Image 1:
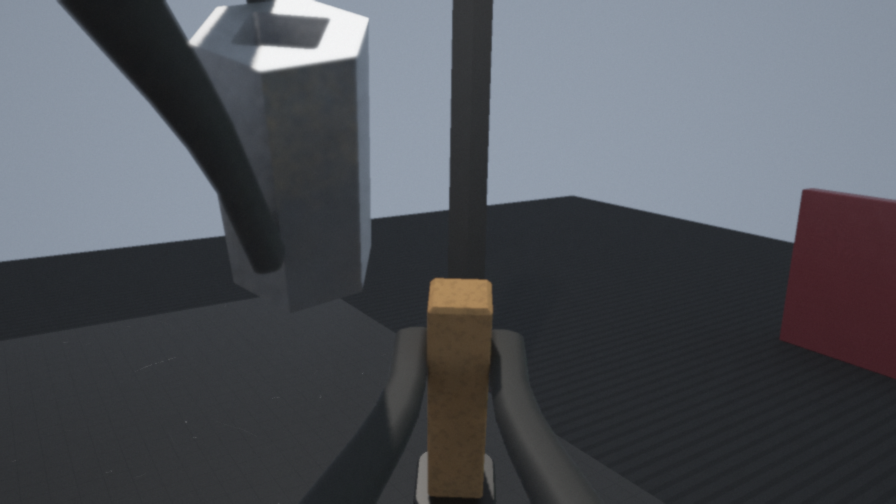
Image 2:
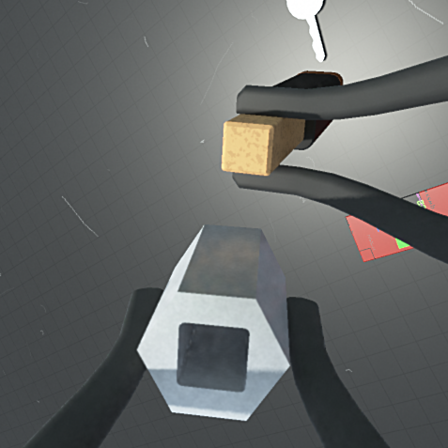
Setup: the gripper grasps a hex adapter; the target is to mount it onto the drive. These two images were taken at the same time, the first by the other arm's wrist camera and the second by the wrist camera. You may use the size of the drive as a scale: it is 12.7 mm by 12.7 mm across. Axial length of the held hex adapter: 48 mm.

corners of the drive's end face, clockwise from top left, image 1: [435, 278], [486, 279], [487, 308], [432, 306]
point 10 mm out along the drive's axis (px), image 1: [461, 249]
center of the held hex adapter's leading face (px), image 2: [229, 272]
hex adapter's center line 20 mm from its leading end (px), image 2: [223, 301]

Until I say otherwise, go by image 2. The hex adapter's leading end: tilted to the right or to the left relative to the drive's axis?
left

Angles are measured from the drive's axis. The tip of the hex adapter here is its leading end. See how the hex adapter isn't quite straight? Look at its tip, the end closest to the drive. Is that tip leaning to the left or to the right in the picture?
Left
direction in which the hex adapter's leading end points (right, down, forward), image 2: [0.14, -0.26, 0.96]
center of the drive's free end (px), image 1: [460, 292]
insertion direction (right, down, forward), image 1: [-0.01, 0.88, 0.48]
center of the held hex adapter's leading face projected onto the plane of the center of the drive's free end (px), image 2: [234, 265]
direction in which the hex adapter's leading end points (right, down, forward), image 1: [-0.06, 0.76, 0.65]

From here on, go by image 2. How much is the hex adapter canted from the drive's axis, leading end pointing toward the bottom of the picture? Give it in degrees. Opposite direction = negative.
3

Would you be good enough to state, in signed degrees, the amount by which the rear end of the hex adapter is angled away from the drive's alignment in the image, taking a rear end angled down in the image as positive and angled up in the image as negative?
-3°
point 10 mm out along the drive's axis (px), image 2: [235, 157]

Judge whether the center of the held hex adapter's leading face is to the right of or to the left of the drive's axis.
left

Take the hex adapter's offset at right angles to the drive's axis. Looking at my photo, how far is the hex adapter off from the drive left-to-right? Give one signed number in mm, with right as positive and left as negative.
-2.1 mm
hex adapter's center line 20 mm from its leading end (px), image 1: [297, 181]
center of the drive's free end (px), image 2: [246, 149]

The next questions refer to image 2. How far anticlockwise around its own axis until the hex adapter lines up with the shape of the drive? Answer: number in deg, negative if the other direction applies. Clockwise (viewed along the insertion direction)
0

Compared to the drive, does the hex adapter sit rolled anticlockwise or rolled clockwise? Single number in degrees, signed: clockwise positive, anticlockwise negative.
0
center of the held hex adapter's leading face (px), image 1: [305, 264]
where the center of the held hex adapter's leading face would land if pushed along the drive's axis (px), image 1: [307, 285]

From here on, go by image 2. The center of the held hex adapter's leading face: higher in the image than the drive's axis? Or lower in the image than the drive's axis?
lower

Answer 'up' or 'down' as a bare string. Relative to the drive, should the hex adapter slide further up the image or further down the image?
up

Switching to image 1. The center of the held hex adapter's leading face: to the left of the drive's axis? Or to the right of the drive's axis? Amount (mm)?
30.9 mm left

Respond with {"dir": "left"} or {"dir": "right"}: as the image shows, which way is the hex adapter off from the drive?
{"dir": "left"}
